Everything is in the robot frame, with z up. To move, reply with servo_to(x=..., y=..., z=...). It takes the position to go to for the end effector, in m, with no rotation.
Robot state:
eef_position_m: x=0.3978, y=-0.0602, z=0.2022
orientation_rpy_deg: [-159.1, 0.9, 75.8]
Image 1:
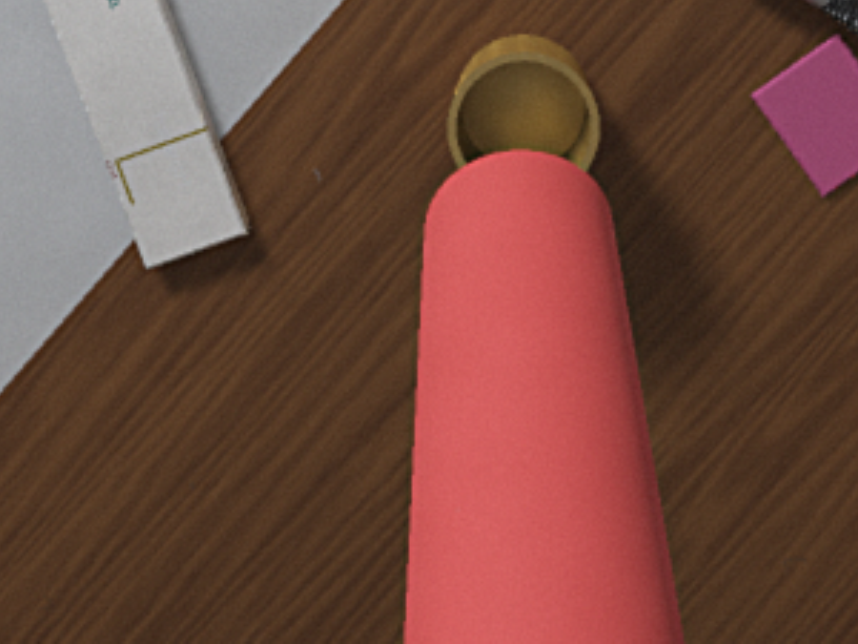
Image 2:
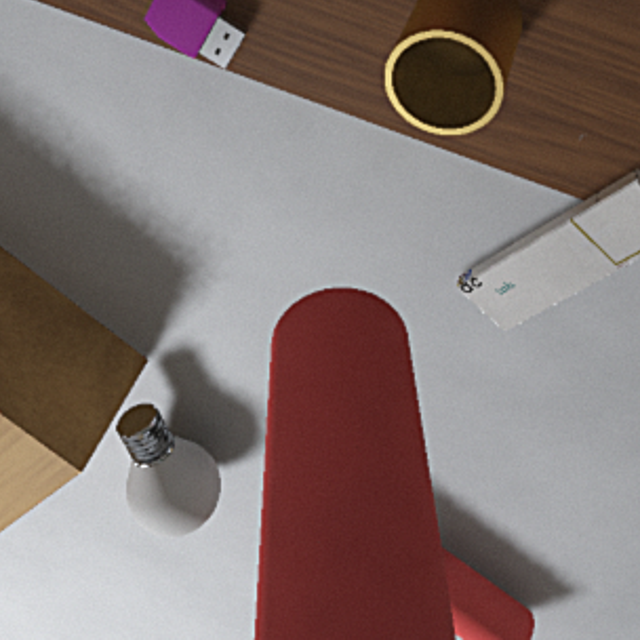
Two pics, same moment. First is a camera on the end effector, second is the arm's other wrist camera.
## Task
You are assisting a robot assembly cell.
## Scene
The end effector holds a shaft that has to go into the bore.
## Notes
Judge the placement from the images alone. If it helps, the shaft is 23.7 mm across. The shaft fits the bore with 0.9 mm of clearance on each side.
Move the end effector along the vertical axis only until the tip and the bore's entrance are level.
servo_to(x=0.3978, y=-0.0602, z=0.1146)

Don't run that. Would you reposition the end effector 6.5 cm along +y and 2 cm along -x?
servo_to(x=0.3778, y=0.0048, z=0.2022)
